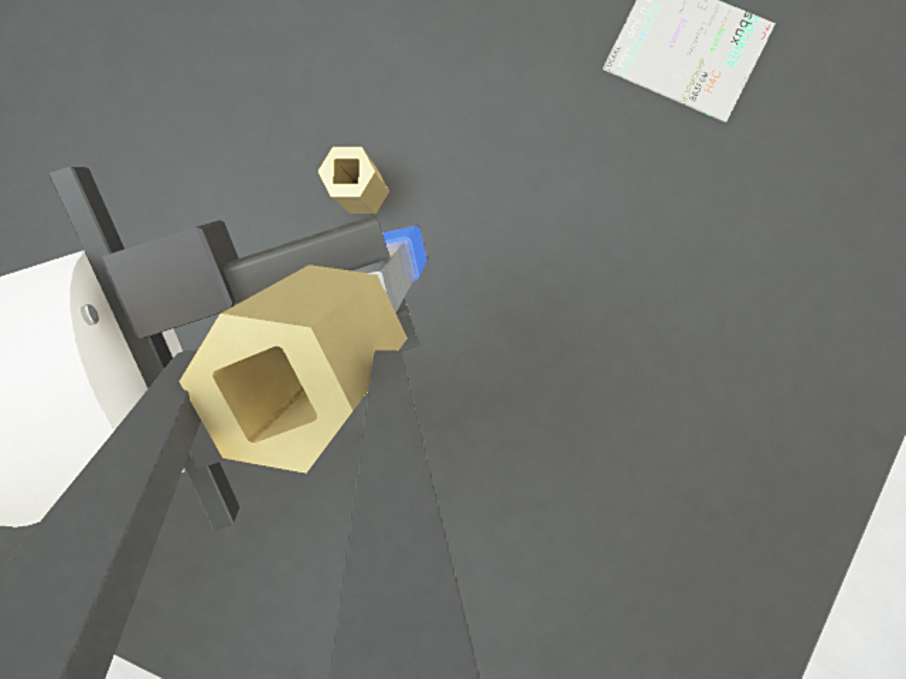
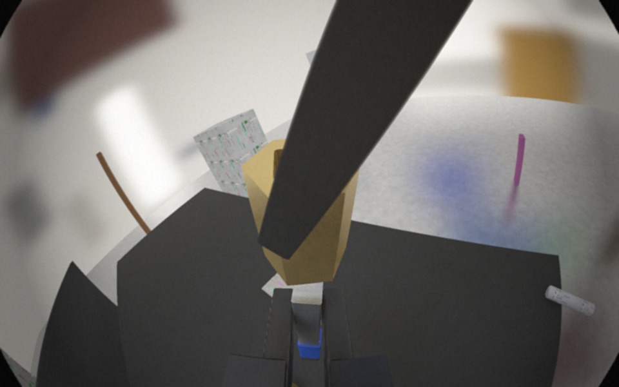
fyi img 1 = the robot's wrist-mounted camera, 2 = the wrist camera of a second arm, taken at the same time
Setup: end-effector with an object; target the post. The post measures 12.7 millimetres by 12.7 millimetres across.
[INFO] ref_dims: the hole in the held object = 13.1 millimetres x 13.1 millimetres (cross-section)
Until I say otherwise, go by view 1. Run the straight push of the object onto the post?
No. Swing the object's rear end 7.3 degrees right and 2.6 degrees toward the top of the picture, pivoting on its leading end. Turn it 12.1 degrees clockwise, as seen from its rear end. Then guide it straight on.
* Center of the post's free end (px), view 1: (361, 301)
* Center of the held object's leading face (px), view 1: (340, 327)
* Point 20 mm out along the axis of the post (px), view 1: (345, 321)
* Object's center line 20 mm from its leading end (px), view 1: (304, 360)
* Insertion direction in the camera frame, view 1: [0.04, -0.28, 0.96]
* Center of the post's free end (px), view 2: (307, 291)
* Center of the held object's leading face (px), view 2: (305, 252)
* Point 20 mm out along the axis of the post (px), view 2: (306, 262)
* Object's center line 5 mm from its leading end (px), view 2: (305, 244)
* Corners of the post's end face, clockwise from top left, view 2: (295, 278), (323, 280), (321, 304), (290, 302)
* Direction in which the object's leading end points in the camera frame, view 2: [0.01, 0.76, 0.65]
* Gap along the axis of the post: 25.6 mm
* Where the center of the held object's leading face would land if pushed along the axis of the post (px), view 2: (307, 291)
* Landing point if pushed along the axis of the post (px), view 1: (361, 301)
